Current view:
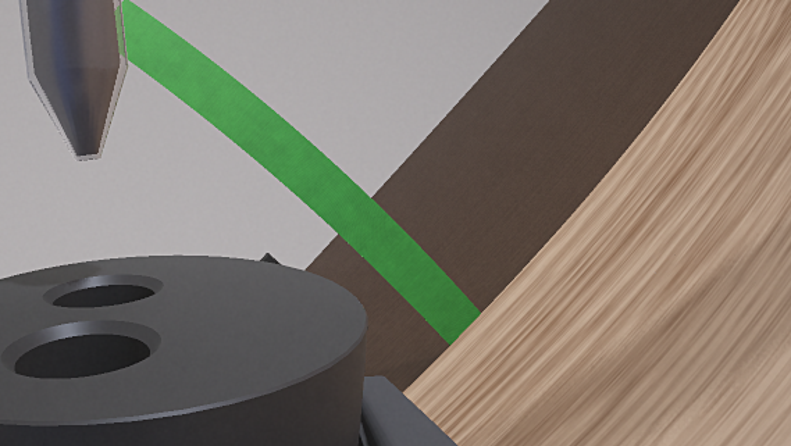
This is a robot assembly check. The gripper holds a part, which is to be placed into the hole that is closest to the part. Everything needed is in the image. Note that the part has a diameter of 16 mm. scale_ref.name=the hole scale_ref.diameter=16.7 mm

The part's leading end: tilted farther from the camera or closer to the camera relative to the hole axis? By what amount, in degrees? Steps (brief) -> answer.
If it were straight, the part would be seen about 88° from end-on
It's seen about 89° from end-on
Its back end leans 89 - 88 = 1° farther from the camera, so its leading end points closer to the camera
Final answer: 1 degree closer
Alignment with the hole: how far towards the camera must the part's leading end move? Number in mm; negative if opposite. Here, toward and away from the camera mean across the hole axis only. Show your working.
Leading end at (87, 159), hole at (102, 289)
Gap along the axis ≈ 20.8 mm
Pushed straight in, it lands at (100, 283)
Its miss has a component of 6.9 px farther from the camera
Scale that way ≈ 1.49 px/mm
Offset = 6.9 / 1.49 = 4.6 mm
Final answer: +4.6
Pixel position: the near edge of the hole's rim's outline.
(104, 303)
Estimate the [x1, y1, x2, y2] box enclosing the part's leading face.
[75, 158, 100, 161]
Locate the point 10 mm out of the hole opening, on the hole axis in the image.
(96, 228)
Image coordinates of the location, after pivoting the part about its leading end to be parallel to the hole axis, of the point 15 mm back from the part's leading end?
(79, 69)
